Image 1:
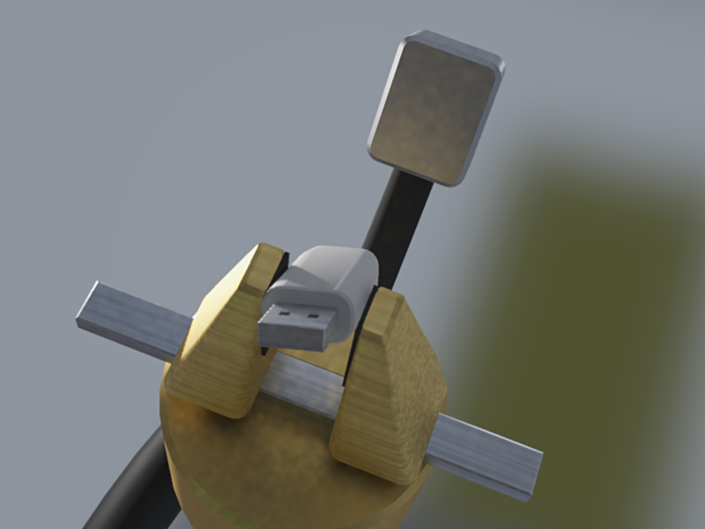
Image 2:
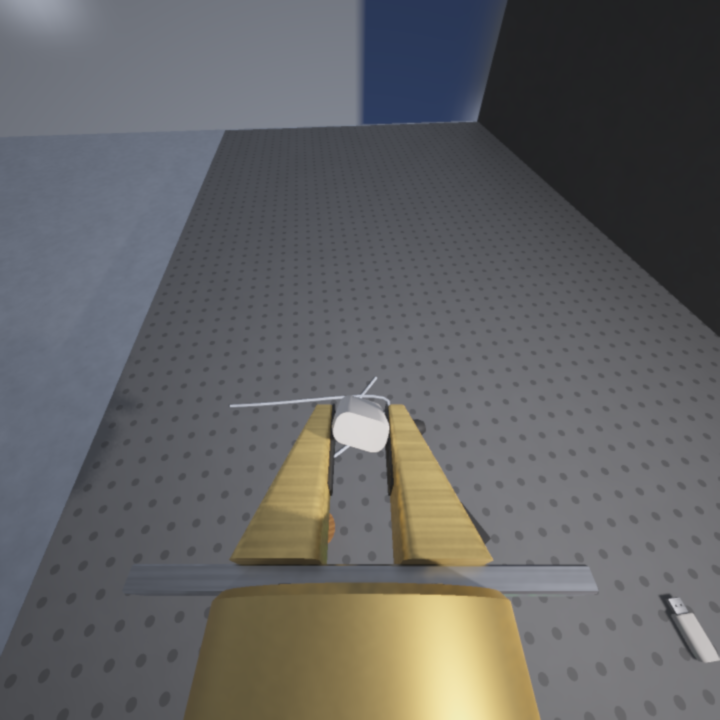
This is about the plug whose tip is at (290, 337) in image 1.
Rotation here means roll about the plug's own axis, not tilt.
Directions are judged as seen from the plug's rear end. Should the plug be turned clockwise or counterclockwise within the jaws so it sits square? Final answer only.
Counterclockwise
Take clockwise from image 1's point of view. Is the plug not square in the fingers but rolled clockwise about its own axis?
No
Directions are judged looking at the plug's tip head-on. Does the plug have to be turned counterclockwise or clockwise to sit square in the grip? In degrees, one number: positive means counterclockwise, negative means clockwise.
-16.5
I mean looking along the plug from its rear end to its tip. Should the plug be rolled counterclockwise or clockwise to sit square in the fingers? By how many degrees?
16.5° counterclockwise
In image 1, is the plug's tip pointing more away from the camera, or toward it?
Toward
